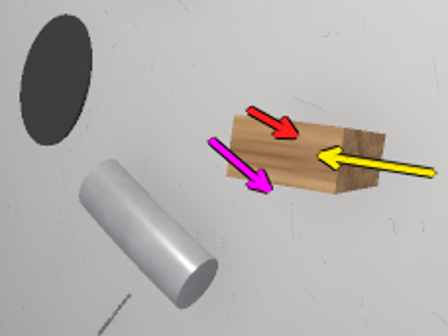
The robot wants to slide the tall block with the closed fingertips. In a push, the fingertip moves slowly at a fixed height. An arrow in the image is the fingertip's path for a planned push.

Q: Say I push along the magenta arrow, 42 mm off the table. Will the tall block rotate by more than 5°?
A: Yes
